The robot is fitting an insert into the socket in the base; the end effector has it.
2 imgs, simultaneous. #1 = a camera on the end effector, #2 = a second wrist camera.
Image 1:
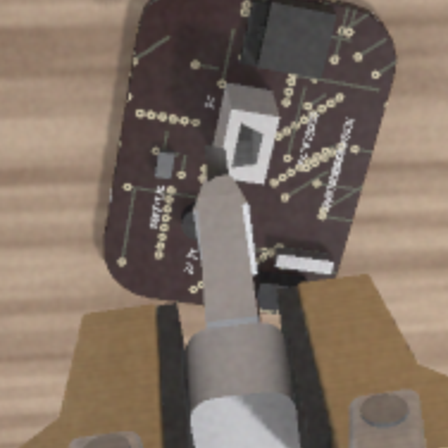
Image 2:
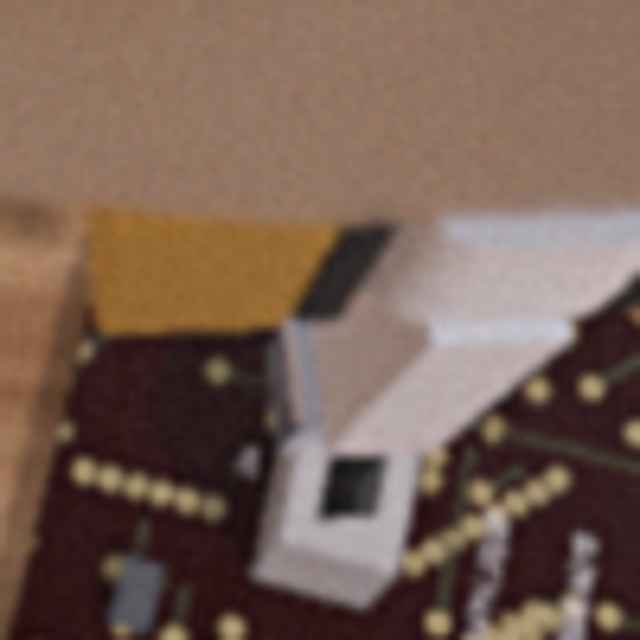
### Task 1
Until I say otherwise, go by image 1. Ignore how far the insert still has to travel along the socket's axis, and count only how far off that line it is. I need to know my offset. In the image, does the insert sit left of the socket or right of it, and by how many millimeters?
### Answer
Left of it, 5 mm
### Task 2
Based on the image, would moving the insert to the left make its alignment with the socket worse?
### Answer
Yes
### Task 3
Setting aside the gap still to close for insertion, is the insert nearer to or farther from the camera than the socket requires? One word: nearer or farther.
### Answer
nearer
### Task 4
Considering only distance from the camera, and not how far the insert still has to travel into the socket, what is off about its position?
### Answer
It is too close to the camera
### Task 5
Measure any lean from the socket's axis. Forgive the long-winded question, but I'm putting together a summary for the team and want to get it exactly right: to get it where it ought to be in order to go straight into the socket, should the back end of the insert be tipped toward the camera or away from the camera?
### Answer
Toward
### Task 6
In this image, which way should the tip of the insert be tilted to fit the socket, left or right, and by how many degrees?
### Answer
Left, 1.6 degrees
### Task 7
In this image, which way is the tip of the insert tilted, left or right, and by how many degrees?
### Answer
Right, 1.6 degrees
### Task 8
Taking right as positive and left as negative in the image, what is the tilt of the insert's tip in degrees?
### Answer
1.6°
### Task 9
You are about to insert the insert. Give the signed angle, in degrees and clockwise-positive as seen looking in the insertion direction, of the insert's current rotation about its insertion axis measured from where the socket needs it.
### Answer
-18.3°
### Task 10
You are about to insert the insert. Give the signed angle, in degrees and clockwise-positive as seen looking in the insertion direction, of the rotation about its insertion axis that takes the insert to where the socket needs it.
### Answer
+18.3°
